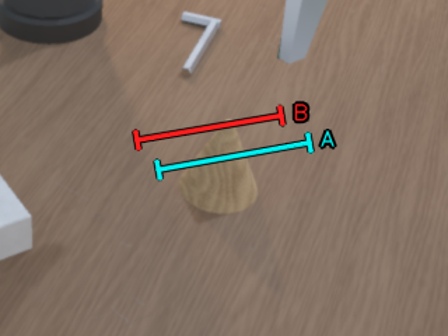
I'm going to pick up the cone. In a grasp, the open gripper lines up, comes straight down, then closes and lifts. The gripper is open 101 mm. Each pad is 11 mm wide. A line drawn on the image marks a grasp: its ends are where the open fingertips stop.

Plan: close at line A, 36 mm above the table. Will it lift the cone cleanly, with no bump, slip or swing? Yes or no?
No
